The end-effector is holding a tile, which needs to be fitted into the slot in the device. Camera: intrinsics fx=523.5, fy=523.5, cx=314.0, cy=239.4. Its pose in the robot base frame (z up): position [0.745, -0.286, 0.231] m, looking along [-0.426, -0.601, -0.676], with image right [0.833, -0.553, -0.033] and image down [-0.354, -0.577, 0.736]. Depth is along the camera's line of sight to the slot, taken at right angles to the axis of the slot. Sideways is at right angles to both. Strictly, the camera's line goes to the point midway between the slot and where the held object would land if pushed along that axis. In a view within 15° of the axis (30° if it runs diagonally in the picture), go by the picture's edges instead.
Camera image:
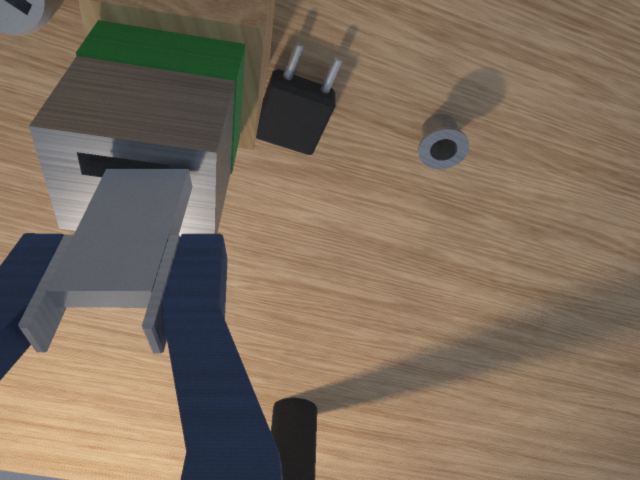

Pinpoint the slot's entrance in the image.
[124, 169]
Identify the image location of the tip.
[150, 177]
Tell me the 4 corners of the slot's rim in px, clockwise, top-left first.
[76, 152], [168, 164], [170, 186], [81, 174]
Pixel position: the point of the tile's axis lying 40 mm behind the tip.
[104, 294]
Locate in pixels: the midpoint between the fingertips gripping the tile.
[127, 247]
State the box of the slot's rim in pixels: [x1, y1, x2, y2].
[76, 152, 170, 186]
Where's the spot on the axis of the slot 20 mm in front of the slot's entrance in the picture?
[101, 223]
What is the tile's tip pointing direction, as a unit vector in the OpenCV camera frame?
[0.01, -0.70, 0.71]
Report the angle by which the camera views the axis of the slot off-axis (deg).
45 degrees
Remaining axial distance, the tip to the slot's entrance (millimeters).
2 mm
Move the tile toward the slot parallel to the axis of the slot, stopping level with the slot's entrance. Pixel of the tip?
[151, 173]
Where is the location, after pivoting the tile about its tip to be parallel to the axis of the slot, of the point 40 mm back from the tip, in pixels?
[104, 300]
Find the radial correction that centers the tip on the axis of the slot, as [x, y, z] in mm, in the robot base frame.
[-5.4, 4.7, 0.0]
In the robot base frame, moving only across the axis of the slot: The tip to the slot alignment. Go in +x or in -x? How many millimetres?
-x, 5 mm
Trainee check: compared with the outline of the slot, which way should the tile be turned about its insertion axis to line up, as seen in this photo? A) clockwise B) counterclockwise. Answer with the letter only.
A
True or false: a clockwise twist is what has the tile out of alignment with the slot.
False
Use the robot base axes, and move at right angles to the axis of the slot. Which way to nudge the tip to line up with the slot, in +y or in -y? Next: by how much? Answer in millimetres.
+y, 5 mm
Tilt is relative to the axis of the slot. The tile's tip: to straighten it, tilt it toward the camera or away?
Toward, by 3°.
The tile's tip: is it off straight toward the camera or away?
Away, by 3°.
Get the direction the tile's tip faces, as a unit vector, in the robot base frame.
[-0.04, -0.03, -1.00]
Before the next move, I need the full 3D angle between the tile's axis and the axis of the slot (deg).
3 degrees
